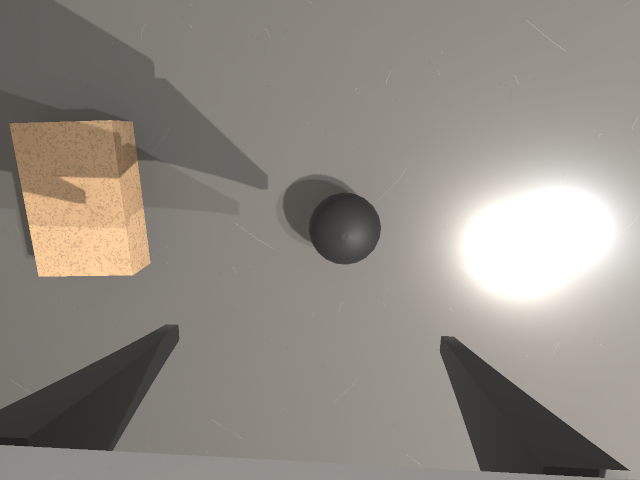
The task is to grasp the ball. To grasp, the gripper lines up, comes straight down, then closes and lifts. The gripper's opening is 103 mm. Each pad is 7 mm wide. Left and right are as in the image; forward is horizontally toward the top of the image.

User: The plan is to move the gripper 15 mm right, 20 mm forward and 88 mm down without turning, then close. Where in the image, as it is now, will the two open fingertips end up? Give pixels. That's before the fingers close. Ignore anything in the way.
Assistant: (256, 234) and (434, 240)

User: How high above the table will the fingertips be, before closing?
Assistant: 49 mm

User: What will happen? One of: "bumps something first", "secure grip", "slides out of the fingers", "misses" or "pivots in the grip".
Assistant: misses
